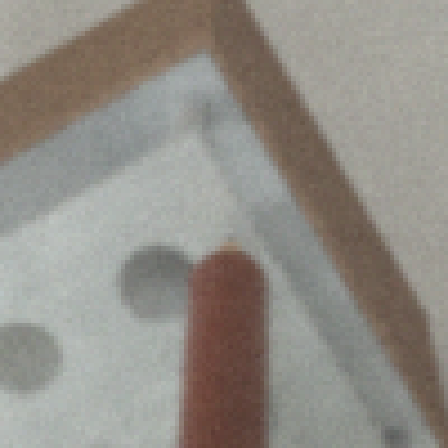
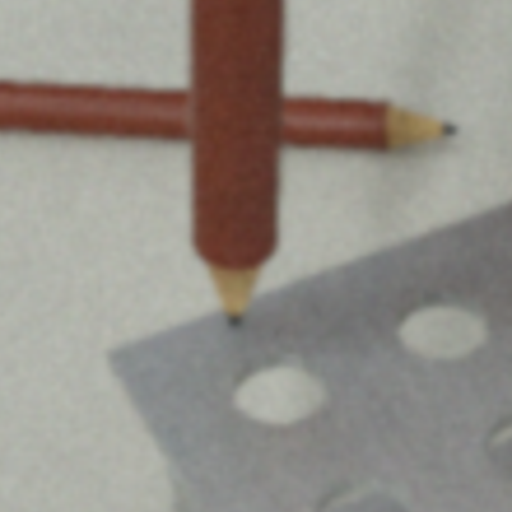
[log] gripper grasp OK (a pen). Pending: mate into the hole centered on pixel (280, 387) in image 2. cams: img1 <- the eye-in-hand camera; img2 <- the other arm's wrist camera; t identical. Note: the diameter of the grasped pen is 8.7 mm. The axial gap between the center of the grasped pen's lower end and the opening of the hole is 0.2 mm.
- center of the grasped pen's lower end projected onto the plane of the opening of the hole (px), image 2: (234, 327)
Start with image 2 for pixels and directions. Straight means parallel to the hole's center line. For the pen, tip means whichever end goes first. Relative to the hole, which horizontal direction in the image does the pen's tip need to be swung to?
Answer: Right
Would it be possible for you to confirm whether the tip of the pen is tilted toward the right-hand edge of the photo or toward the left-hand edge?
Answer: It is tilted toward the left-hand edge.
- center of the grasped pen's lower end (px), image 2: (234, 325)
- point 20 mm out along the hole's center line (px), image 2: (268, 240)
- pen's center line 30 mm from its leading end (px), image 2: (236, 94)
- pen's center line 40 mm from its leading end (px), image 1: (224, 410)
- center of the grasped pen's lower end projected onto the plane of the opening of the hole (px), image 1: (230, 240)
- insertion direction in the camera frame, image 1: [-0.05, -0.47, 0.88]
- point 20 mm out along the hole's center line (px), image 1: (149, 350)
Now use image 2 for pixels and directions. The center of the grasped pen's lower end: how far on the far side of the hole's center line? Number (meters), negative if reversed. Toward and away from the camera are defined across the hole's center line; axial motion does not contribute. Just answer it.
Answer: 0.0089
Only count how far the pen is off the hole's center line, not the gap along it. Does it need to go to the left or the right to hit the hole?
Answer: right
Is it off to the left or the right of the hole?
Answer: left
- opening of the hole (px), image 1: (158, 283)
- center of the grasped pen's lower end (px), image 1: (230, 240)
